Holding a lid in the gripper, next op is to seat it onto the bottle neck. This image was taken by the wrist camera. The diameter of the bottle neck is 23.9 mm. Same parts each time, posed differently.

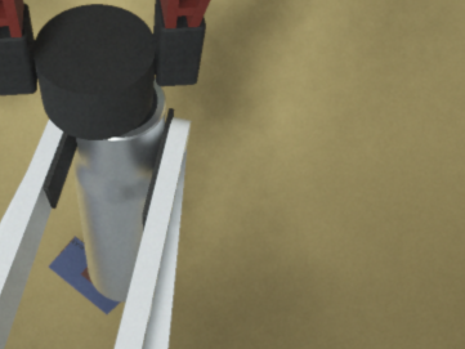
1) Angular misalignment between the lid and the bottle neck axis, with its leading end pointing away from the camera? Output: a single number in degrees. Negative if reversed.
0
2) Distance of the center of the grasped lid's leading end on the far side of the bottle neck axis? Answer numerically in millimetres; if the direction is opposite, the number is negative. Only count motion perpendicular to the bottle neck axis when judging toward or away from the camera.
-0.4
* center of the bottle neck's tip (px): [118, 99]
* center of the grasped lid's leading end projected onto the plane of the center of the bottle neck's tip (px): [98, 101]

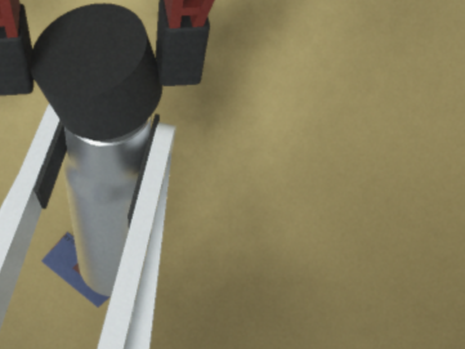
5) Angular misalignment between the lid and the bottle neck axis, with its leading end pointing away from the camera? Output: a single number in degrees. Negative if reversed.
+1
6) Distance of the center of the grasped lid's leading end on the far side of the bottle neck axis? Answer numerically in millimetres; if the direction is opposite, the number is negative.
-2.9
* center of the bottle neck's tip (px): [106, 105]
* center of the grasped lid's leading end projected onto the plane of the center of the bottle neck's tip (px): [109, 114]

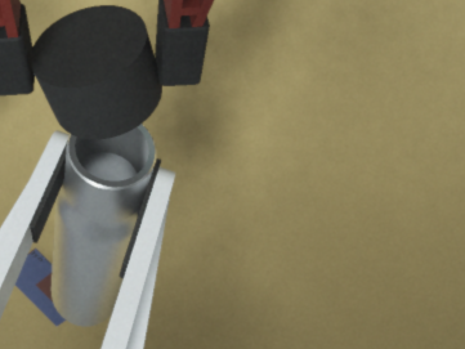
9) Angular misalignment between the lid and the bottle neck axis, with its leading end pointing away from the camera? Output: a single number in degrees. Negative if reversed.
-4
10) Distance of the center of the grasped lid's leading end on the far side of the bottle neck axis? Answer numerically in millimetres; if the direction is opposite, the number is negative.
+3.8
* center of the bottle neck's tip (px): [111, 147]
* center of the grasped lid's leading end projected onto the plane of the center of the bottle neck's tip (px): [101, 133]

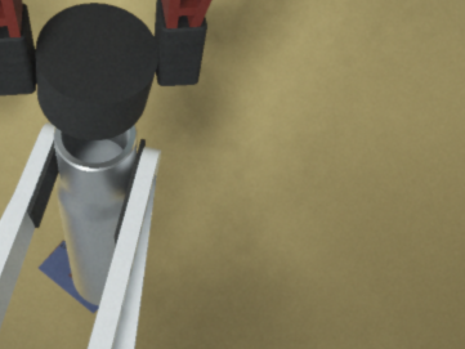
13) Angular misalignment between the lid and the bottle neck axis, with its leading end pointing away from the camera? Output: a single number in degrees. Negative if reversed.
+7
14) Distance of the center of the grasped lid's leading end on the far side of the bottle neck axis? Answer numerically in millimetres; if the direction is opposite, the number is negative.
-2.6
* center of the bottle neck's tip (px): [95, 132]
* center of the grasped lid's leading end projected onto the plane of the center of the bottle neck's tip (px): [95, 140]

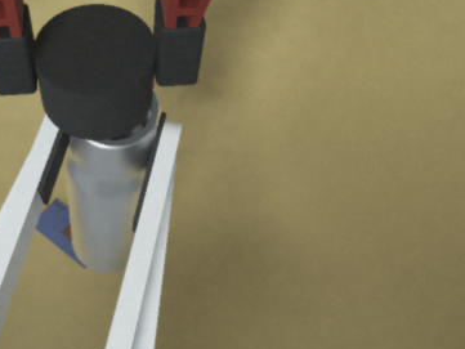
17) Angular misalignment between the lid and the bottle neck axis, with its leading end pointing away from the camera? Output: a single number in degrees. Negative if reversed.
-5
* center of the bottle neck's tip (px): [113, 105]
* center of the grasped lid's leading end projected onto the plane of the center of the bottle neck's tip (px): [96, 105]

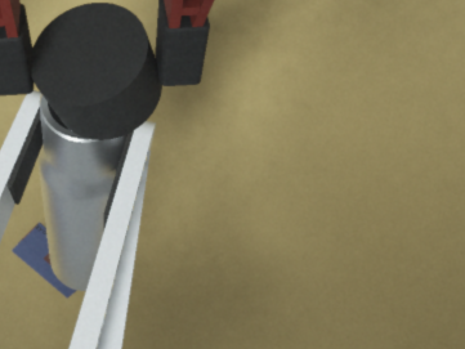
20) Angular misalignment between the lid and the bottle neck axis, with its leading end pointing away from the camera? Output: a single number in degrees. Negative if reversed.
+7
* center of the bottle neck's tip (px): [85, 100]
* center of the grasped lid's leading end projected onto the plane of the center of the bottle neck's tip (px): [106, 100]

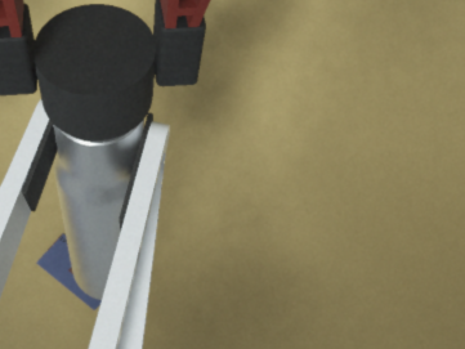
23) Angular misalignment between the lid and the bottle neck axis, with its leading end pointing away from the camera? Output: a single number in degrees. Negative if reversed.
0
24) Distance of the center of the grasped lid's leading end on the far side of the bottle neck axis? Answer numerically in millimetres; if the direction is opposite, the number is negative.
0.0
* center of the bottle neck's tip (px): [97, 104]
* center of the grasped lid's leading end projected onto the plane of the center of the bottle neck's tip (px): [97, 104]

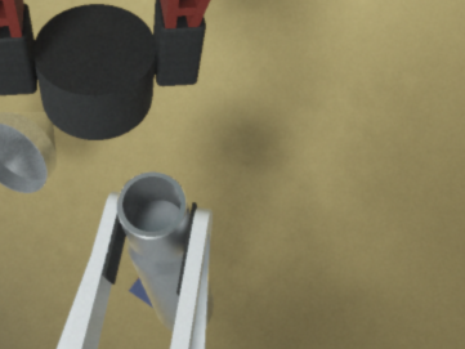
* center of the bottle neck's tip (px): [151, 203]
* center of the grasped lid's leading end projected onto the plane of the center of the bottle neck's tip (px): [138, 206]
